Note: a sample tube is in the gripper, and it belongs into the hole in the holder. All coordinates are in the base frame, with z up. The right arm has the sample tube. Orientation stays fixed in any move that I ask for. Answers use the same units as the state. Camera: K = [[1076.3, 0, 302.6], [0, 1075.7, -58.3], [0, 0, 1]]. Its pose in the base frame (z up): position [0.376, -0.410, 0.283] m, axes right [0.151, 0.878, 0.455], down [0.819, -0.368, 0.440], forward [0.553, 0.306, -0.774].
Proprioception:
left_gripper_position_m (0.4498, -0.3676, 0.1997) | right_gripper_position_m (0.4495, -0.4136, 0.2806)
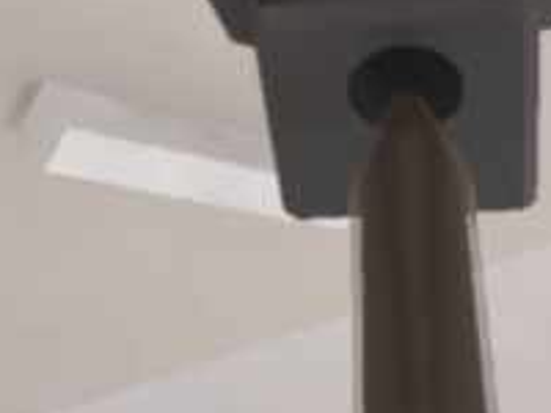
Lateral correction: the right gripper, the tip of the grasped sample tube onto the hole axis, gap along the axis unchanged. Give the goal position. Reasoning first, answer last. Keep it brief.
Now at (0.4495, -0.4136, 0.2806)
Move by (0.0000, -0.0001, -0.0001)
x: 0.4495 + 0.0000 = 0.4495
y: -0.4136 - 0.0001 = -0.4137
z: 0.2806 - 0.0001 = 0.2805
So: (0.4495, -0.4137, 0.2805)
